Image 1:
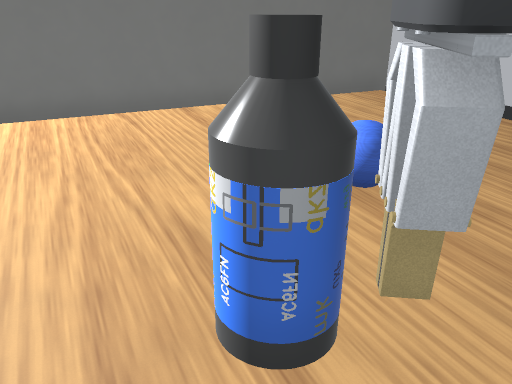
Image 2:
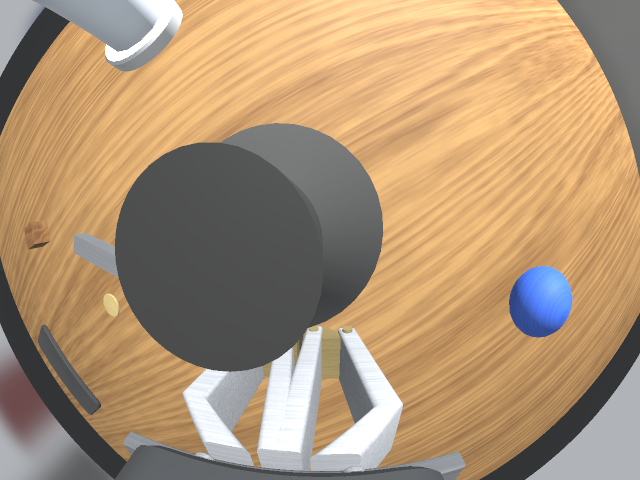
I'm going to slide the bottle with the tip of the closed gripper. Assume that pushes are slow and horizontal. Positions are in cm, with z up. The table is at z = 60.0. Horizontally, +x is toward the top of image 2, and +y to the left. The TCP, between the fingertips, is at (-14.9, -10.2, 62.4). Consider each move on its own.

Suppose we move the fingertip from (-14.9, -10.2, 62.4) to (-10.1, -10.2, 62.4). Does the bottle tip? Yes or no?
No

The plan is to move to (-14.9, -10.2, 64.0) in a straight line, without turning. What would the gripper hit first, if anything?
Nothing

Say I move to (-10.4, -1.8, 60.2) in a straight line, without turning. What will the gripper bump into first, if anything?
The bottle

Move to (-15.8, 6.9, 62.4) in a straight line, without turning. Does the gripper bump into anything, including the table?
No

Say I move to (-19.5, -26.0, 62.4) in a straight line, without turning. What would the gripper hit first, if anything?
Nothing
